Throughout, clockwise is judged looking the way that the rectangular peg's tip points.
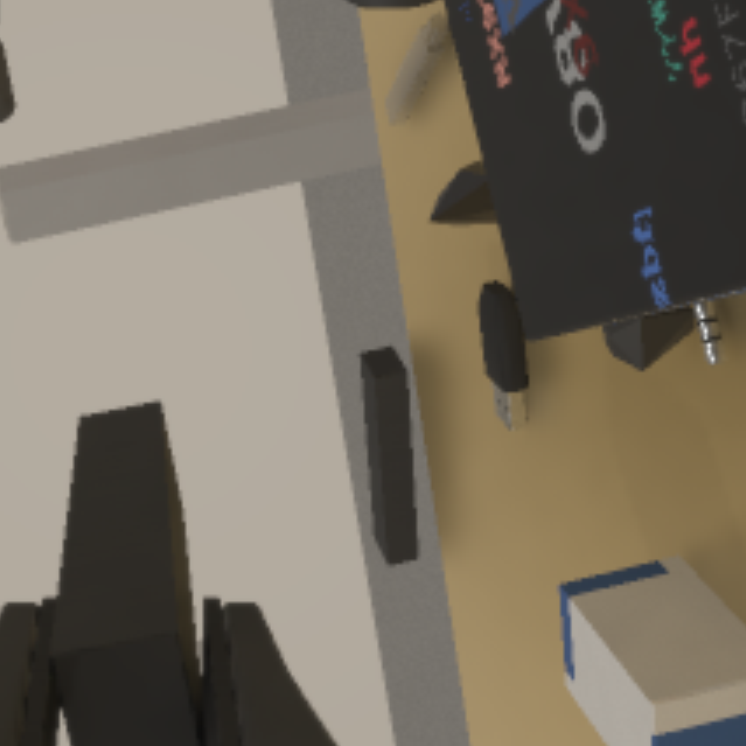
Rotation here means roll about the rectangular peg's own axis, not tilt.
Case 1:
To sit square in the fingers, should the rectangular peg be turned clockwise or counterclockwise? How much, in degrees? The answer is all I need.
11° clockwise
